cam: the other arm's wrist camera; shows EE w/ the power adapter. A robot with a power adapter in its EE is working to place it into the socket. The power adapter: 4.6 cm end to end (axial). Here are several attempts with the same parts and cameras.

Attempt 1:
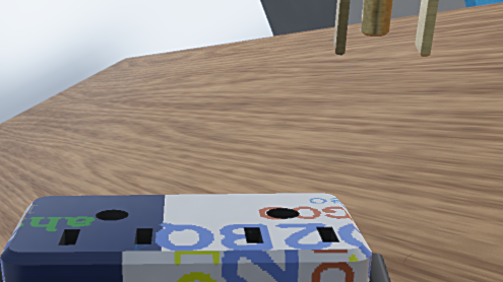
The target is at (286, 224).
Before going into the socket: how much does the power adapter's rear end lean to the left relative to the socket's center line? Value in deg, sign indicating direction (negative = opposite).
-1
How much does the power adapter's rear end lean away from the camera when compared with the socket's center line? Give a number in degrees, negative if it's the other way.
-7
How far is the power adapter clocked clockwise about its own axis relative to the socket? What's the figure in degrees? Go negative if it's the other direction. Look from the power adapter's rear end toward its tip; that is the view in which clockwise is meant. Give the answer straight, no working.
7
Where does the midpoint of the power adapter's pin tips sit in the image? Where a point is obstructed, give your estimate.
(377, 42)
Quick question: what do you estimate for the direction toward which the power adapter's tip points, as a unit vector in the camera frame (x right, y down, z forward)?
[0.02, 0.85, 0.53]

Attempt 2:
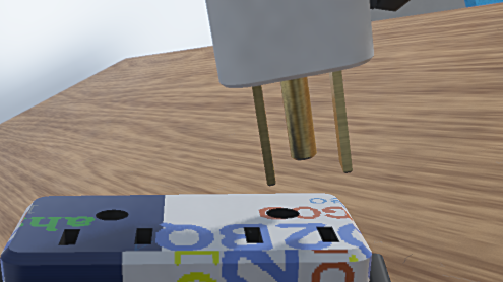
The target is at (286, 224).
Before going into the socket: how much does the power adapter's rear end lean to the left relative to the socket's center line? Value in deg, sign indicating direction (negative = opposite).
11
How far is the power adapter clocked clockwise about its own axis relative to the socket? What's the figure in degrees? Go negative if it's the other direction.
4
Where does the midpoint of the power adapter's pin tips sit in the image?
(306, 166)
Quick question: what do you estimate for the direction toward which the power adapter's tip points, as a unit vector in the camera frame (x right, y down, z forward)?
[0.19, 0.89, 0.41]

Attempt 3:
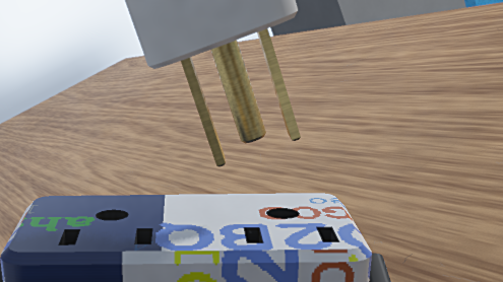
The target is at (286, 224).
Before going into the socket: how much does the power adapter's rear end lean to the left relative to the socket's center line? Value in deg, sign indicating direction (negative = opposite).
20
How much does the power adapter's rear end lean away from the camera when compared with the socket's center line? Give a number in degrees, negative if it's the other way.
3
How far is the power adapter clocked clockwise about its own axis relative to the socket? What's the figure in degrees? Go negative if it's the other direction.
1
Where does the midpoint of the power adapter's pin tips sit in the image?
(256, 145)
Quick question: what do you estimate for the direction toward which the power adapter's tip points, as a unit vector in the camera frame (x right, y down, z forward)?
[0.34, 0.88, 0.32]

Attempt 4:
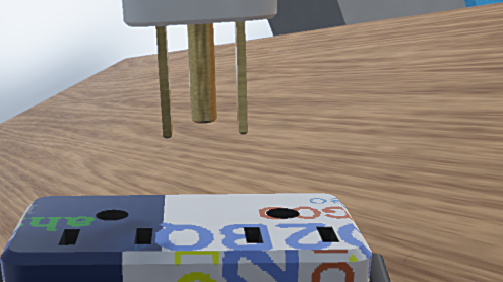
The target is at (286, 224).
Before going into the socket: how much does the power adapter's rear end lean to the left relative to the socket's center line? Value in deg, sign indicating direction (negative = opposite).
3
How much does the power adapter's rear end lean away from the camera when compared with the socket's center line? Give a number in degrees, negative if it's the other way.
2
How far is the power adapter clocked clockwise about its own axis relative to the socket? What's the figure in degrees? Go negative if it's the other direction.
1
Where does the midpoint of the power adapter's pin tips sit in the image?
(204, 127)
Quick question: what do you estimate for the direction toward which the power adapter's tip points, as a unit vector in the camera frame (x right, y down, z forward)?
[0.06, 0.92, 0.39]

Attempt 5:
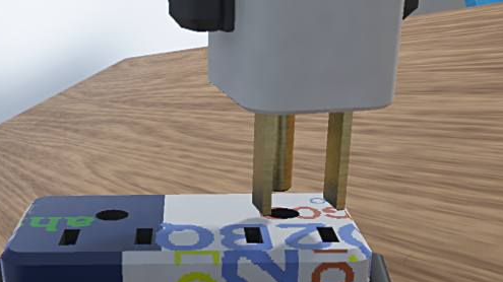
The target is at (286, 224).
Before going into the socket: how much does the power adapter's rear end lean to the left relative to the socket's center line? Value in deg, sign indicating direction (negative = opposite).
0
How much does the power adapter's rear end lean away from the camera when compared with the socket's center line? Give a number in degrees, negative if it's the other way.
0
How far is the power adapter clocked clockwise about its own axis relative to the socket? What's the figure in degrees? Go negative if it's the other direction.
-11
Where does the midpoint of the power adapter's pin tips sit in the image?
(288, 198)
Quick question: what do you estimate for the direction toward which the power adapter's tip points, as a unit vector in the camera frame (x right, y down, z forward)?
[0.01, 0.90, 0.43]

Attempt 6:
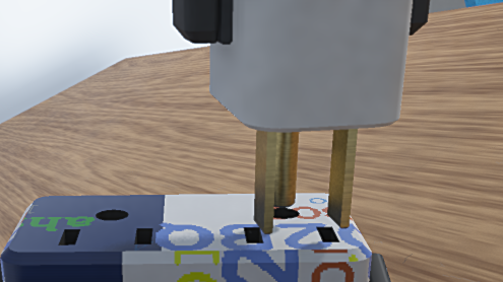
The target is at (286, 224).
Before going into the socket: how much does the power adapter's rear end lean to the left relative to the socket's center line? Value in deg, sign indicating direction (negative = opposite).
0
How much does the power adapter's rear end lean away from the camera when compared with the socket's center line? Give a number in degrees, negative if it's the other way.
0
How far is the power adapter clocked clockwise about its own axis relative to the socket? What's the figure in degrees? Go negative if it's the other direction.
-10
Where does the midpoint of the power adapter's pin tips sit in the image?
(291, 215)
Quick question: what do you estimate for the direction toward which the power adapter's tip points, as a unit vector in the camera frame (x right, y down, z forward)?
[0.01, 0.90, 0.43]
